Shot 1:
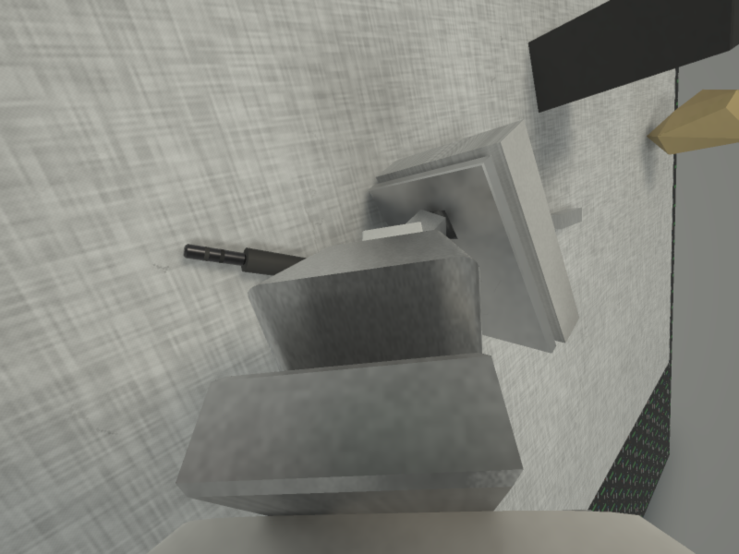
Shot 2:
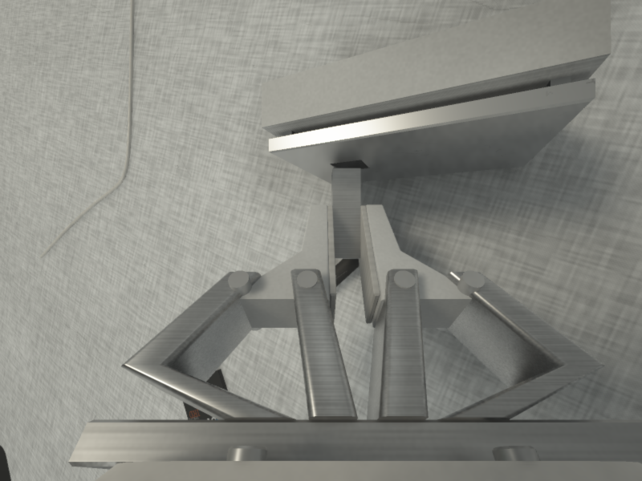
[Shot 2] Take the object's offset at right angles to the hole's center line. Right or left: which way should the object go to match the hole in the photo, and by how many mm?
Right, 1.5 mm
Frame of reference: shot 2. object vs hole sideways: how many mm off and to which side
1.5 mm, left
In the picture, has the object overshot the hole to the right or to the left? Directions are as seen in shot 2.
It has overshot to the left.
